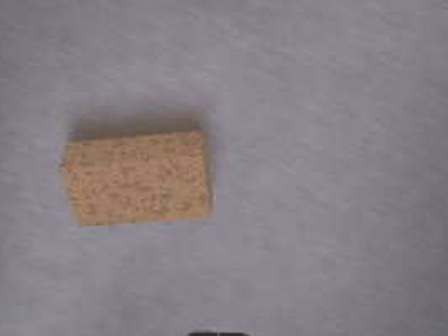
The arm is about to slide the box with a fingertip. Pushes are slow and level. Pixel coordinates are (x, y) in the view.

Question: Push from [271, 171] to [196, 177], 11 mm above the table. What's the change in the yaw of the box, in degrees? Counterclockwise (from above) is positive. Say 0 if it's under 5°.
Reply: 0
